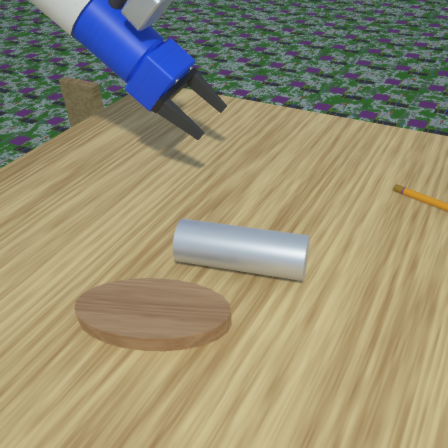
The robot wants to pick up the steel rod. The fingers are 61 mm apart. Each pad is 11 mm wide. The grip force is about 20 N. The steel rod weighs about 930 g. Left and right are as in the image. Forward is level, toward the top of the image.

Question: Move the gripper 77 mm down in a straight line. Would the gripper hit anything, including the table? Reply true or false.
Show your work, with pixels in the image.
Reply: Path of the gripper's tip: (213, 122) to (217, 186)
Height above the table: 66 mm to -11 mm
After 64 mm, a finger hits the table at (203, 192).
Answer: true
